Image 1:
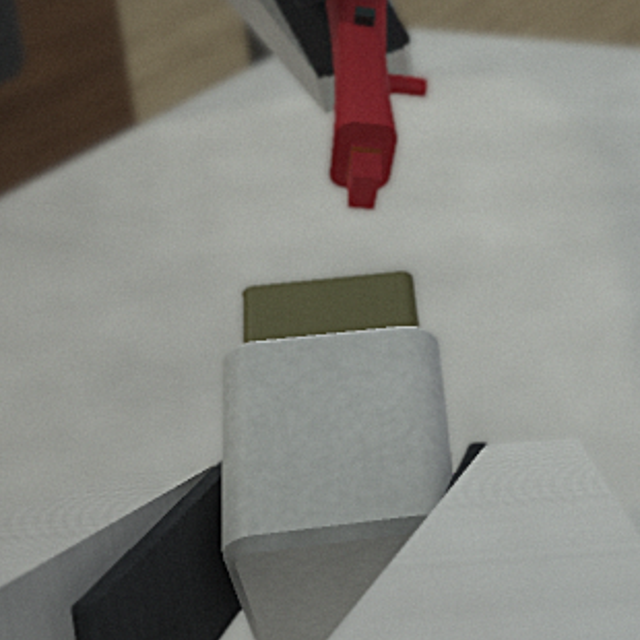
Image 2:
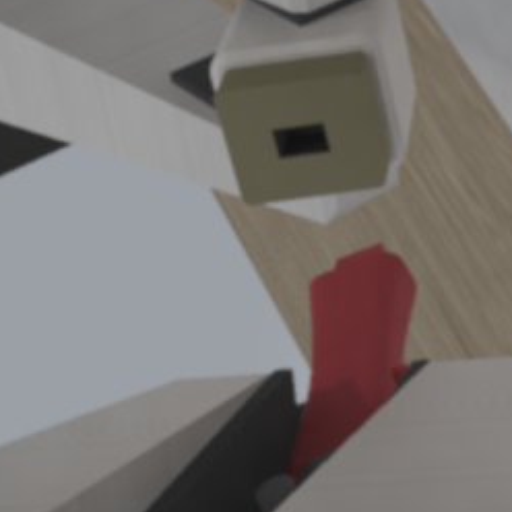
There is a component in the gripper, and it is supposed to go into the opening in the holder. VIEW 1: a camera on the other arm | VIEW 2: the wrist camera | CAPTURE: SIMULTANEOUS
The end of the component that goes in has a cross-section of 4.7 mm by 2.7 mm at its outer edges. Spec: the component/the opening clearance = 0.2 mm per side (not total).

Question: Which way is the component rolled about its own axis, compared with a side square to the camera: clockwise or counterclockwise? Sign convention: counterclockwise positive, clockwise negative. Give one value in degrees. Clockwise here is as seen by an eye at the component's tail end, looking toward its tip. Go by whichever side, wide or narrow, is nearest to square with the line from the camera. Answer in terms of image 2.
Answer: 29
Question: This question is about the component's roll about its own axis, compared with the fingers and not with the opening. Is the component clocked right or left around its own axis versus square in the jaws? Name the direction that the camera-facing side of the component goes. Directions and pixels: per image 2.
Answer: left
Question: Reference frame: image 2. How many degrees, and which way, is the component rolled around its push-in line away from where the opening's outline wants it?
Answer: 13° counterclockwise.
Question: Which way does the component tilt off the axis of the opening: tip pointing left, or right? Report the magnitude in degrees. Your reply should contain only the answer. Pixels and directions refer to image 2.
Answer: 3 deg left
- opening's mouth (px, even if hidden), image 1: [338, 334]
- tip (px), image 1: [364, 193]
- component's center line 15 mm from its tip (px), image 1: [360, 87]
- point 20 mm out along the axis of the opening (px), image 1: [328, 156]
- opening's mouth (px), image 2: [301, 141]
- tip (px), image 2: [365, 261]
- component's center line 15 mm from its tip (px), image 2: [358, 354]
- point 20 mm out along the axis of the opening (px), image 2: [272, 237]
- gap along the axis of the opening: 22.5 mm
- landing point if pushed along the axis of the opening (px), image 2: [386, 150]
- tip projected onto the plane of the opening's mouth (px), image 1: [378, 388]
